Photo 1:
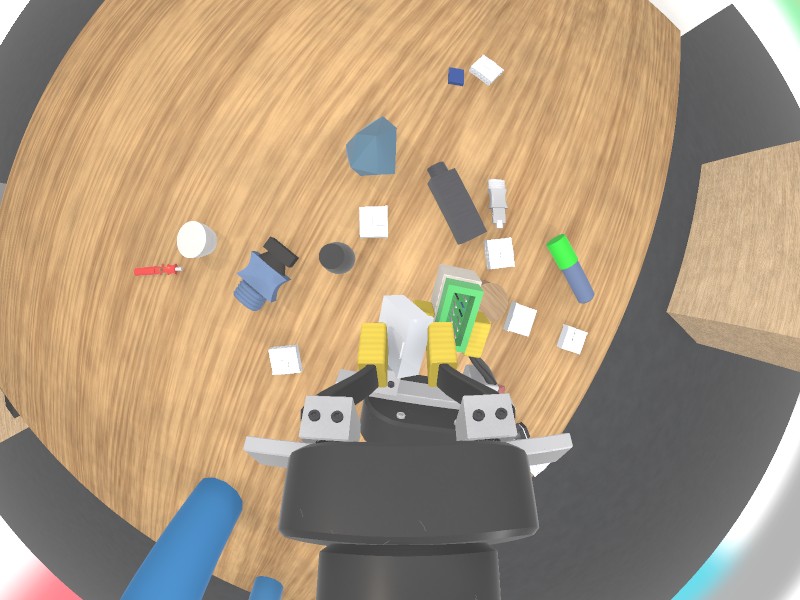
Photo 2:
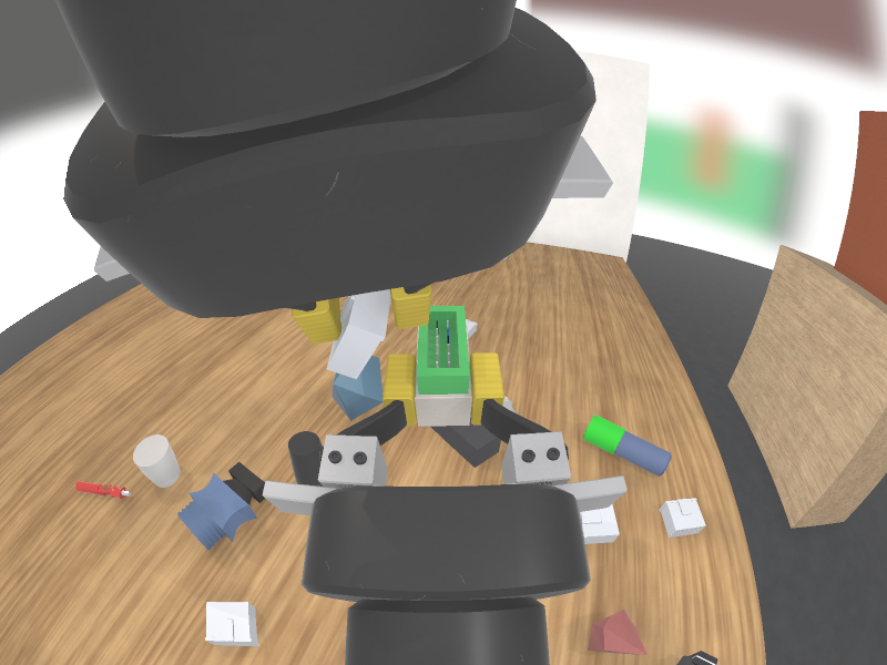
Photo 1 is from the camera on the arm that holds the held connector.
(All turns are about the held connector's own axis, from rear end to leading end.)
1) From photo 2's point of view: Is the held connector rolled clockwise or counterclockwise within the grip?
clockwise
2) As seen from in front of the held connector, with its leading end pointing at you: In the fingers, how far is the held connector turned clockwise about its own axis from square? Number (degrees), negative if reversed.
-14
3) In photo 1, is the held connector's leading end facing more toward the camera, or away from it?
away
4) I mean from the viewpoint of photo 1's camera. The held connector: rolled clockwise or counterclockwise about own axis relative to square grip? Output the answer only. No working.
clockwise
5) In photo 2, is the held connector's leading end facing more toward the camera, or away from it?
away
